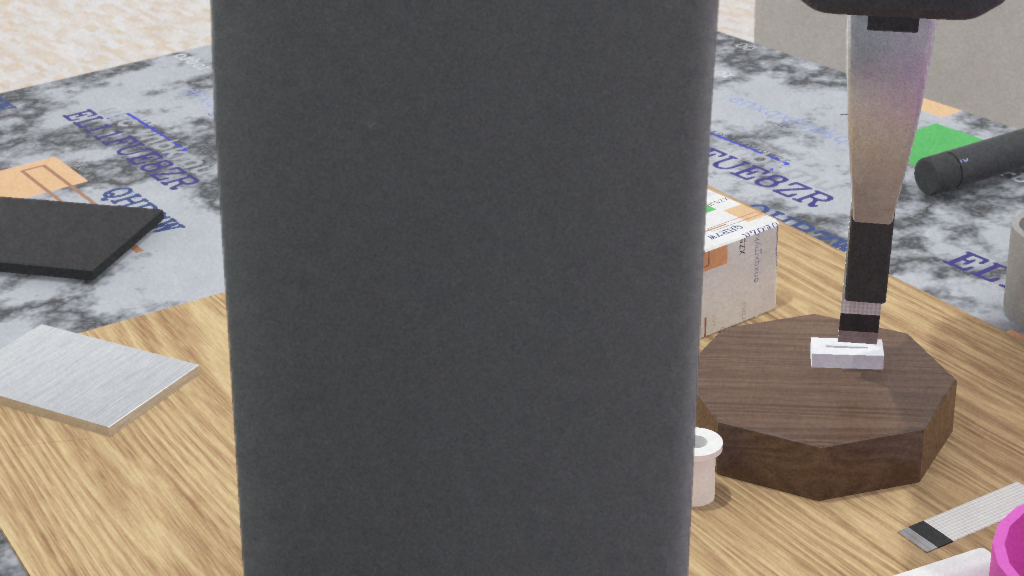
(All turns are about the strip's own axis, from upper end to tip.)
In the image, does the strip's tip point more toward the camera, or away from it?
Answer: away
